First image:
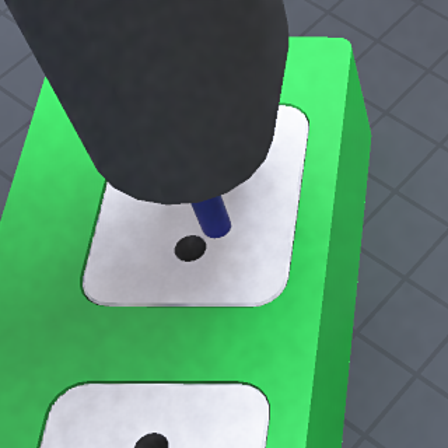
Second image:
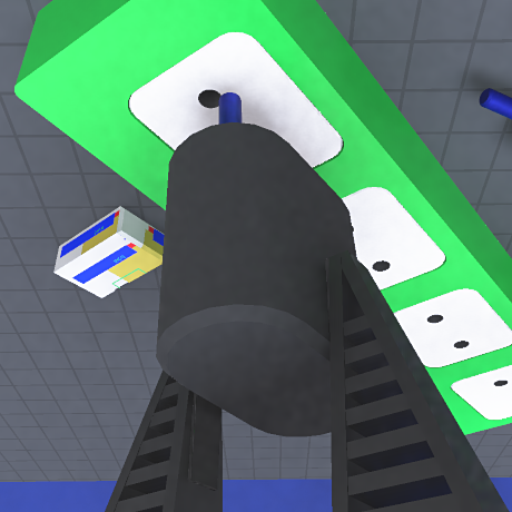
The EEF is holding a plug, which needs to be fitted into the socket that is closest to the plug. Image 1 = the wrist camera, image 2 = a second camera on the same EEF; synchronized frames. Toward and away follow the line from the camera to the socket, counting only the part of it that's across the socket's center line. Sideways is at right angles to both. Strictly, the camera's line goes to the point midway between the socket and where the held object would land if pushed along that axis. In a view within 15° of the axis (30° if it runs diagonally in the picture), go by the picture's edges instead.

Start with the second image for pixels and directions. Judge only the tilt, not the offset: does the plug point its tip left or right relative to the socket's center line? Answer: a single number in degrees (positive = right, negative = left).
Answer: -2

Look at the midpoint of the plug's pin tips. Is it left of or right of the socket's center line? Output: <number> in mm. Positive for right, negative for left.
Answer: +4

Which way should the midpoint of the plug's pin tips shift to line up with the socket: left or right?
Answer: left

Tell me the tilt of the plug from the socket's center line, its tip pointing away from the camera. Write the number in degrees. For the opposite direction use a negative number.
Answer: +4

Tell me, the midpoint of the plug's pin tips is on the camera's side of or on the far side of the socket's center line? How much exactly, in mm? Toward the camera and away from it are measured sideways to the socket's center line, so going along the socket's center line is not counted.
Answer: camera's side, 4 mm
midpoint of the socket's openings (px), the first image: (200, 198)
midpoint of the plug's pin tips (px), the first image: (227, 178)
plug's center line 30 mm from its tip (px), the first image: (176, 32)
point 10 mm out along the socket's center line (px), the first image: (179, 160)
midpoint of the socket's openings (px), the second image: (239, 127)
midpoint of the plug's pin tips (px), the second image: (259, 130)
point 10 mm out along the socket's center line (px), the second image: (238, 161)
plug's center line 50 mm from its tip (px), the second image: (270, 334)
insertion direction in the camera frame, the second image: [-0.01, -0.81, 0.59]
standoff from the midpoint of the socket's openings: 5 mm
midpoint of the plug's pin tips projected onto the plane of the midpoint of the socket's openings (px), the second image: (259, 113)
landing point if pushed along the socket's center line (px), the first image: (235, 196)
